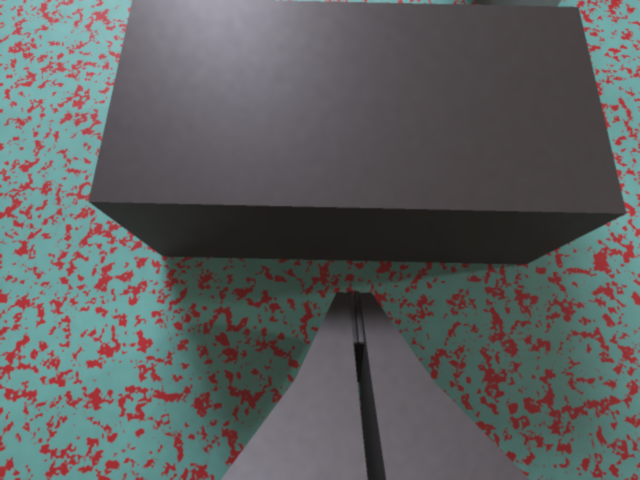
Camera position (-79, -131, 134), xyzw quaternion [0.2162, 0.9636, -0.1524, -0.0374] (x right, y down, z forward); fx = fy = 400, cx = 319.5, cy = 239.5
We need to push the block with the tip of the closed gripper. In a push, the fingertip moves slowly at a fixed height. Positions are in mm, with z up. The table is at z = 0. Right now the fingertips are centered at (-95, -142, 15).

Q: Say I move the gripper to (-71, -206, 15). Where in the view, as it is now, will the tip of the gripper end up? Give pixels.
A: (200, 164)

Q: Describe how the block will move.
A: It slides, and turns clockwise by about 20° (seen from above).

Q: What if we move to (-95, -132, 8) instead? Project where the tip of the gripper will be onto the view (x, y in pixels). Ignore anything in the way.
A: (364, 344)
